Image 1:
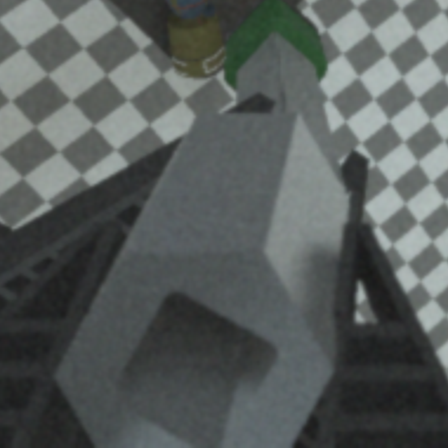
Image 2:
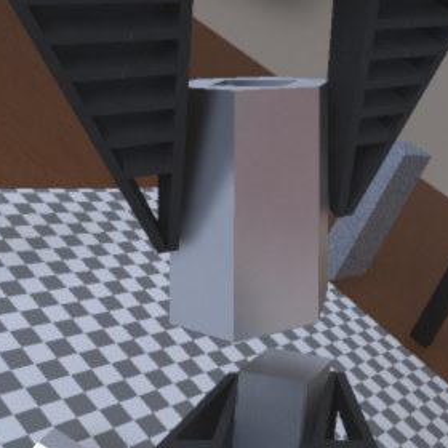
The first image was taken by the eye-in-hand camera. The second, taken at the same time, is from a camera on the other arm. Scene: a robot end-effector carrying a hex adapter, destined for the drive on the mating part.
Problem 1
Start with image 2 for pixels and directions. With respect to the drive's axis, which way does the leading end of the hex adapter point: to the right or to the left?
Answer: right

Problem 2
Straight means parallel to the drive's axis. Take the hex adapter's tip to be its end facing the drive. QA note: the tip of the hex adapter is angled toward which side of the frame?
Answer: Right

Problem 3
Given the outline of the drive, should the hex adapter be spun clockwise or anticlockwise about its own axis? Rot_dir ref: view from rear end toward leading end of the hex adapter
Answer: clockwise

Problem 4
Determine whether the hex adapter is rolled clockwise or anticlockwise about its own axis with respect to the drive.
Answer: anticlockwise

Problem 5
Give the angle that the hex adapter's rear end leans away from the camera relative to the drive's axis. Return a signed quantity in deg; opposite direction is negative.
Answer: -6.0
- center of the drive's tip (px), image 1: (289, 196)
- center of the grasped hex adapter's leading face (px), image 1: (248, 199)
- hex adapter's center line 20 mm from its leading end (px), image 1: (225, 273)
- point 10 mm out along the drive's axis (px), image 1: (292, 223)
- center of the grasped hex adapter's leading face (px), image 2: (253, 307)
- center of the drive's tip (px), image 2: (287, 364)
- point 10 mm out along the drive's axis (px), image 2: (293, 305)
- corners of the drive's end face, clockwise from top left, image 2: (237, 370), (268, 347), (333, 358), (307, 383)
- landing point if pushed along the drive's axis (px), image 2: (247, 361)
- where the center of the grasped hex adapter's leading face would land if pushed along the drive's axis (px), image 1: (248, 176)

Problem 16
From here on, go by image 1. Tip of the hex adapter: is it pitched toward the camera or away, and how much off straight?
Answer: Toward, 2.9°

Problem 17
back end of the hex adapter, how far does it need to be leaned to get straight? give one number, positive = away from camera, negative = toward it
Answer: -2.9°
